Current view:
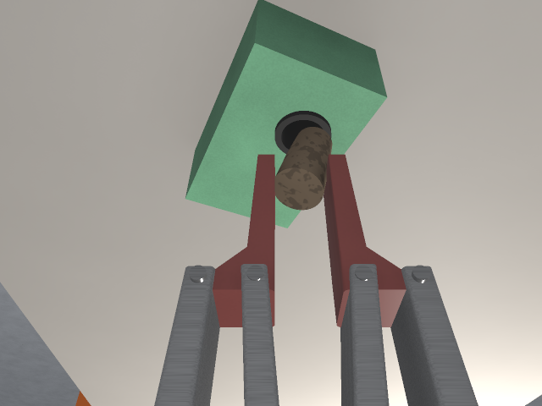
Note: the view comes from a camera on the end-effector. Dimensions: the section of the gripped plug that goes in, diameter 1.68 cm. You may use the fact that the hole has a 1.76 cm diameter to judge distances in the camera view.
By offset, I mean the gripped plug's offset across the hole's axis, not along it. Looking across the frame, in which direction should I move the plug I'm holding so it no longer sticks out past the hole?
To the left.
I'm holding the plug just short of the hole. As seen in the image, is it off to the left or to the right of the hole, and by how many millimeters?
To the right, 4.3 mm
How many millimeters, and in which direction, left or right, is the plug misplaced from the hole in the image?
4.3 mm, right
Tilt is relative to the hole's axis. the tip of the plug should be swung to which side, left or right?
left
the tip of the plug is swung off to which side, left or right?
right
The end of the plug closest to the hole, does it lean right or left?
It leans right.
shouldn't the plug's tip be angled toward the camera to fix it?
yes
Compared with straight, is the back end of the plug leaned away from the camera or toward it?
Toward the camera
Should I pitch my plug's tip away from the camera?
No.
